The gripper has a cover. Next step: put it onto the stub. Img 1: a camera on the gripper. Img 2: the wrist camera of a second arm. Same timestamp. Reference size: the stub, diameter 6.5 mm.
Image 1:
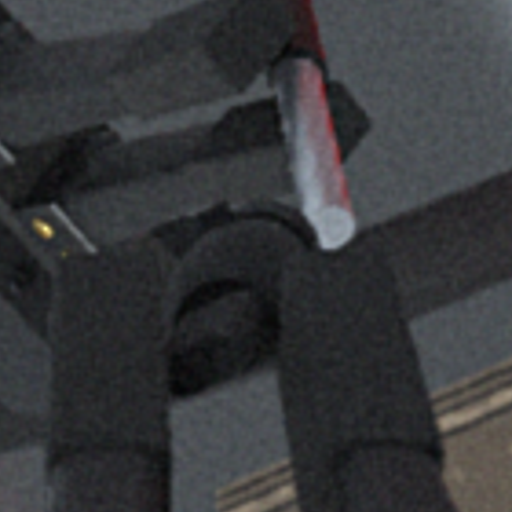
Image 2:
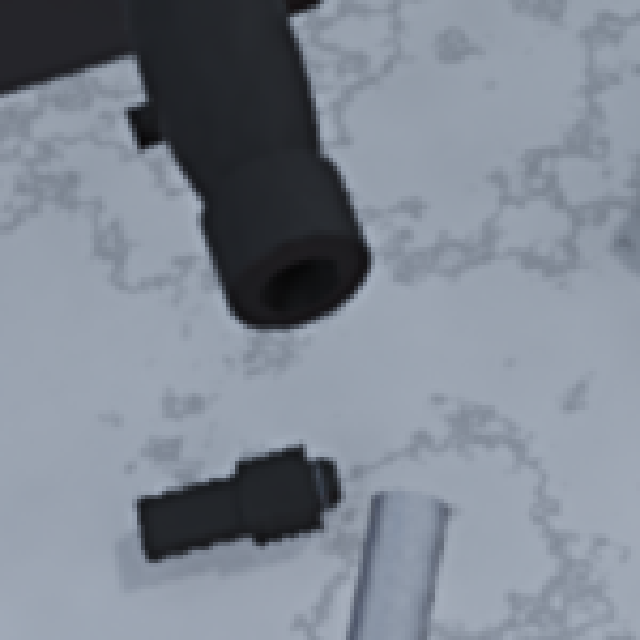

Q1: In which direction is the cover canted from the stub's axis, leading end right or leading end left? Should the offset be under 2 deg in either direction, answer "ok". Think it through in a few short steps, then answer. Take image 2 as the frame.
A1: Leading end at (301, 285)
20 mm back along its center line: (230, 93)
If it were straight, that would be at (343, 70)
The difference has a component of 107.8 px left
At about 11.77 px/mm, that's 107.8 / 11.77 = 9.2 mm
Its rear end leans asin(9.2 / 20) = 27° that way, so its leading end points right
Answer: right
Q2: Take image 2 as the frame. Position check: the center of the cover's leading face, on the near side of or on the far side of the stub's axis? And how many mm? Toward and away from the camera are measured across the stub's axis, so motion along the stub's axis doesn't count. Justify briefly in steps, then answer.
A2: Image 2: leading end at (301, 285), stub at (410, 506)
Image 1: leading end at (266, 254), stub at (328, 228)
Let g be the gap along the axis, d the offset away from image 2's camera, and s the offset to the right in image 2
s ≈ -12.1 mm
In image 2 it looks 16.1 mm out along the axis: 0.93 g - 0.38 d - 0.02 s = 16.1
In image 1 it looks -7.4 mm across the axis (right is positive): 0.9 d + 0.44 s = -7.4
Solving: g = 16.1 mm, d = -2.3 mm
Answer: near side, 2.3 mm
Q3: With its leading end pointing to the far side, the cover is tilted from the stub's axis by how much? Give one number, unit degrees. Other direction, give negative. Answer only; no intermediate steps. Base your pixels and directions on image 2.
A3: -8
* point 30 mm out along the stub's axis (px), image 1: (360, 384)
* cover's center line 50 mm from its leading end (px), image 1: (207, 355)
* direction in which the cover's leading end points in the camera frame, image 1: [0.17, -0.19, 0.97]
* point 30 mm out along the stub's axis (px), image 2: (469, 176)
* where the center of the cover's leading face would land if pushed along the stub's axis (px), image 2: (265, 468)
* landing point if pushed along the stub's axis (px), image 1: (255, 175)
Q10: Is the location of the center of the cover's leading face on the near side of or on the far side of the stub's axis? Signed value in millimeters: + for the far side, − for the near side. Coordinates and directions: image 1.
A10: -9.7
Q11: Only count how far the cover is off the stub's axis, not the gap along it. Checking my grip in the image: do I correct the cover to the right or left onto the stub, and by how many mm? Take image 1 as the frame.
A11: Right, 7.7 mm
